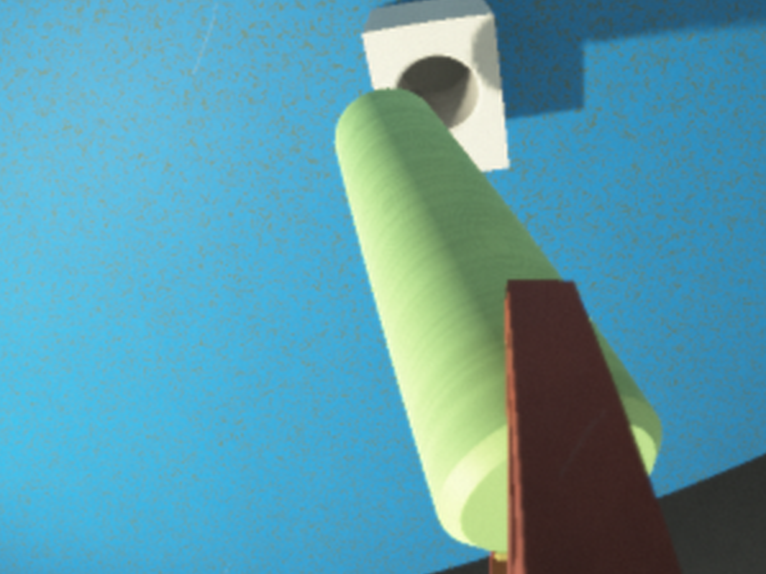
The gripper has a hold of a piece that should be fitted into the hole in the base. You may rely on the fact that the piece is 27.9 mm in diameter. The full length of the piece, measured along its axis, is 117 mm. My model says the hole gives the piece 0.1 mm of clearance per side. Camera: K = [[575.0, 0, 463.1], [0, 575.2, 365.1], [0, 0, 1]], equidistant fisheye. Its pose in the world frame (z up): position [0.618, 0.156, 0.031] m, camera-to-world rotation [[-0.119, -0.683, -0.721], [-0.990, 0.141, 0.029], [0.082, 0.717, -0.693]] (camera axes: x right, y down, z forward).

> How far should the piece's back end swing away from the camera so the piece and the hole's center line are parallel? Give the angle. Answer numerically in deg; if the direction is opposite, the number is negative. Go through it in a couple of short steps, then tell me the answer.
If it were straight, the piece would be seen about 23° from end-on
It's seen about 21° from end-on
Its back end leans 23 - 21 = 2° nearer to the camera, so its tip points further from the camera
Answer: +2
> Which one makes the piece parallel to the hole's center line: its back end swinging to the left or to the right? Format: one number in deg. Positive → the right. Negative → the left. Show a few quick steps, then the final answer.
Tip at [385, 134]
50 mm back along its center line: [426, 216]
If it were straight, that would be at [378, 232]
The difference has a component of 49.1 px to the right
At about 5.07 px/mm, that's 49.1 / 5.07 = 9.7 mm
Its back end leans asin(9.7 / 50) = 11° that way, so its tip points to the left
Answer: -11
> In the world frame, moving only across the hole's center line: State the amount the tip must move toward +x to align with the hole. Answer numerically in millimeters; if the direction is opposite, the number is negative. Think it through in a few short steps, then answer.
Move to the right ≈ 15.9 mm, along [-0.14, -0.99, 0.00]
Move further from the camera ≈ 3.7 mm, along [-0.99, 0.14, 0.00]
x: 15.9 × -0.14 + 3.7 × -0.99 = -5.9 mm
Answer: -5.9
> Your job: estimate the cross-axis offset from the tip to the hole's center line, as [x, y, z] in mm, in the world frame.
[-5.8, -15.2, 0.0]
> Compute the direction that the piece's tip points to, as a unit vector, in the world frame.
[-0.03, 0.20, -0.98]
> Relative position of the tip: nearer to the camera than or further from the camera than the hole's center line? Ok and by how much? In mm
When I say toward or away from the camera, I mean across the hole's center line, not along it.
3.7 mm nearer
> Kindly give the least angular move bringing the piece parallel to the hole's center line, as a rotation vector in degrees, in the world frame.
[-11, -1, 0]
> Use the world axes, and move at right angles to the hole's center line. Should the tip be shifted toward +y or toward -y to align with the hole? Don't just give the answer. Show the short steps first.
Move to the right ≈ 15.9 mm, along [-0.14, -0.99, 0.00]
Move further from the camera ≈ 3.7 mm, along [-0.99, 0.14, 0.00]
y: 15.9 × -0.99 + 3.7 × 0.14 = -15.2 mm
Answer: -y
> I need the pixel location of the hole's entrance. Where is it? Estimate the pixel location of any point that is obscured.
[437, 95]
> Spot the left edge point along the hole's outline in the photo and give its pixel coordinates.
[396, 96]
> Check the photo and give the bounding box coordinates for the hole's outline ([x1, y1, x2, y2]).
[396, 56, 479, 132]
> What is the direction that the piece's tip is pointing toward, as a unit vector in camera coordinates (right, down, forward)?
[-0.27, -0.66, 0.70]
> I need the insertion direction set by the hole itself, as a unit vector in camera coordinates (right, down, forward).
[-0.08, -0.72, 0.69]
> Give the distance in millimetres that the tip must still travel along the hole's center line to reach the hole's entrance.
Can't tell exactly from this far: roughly 32 to 53 mm. A closer look would settle it.
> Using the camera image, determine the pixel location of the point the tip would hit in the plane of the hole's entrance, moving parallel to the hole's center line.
[390, 86]
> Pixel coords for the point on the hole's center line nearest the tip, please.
[444, 144]
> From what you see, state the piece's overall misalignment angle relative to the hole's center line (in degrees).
12
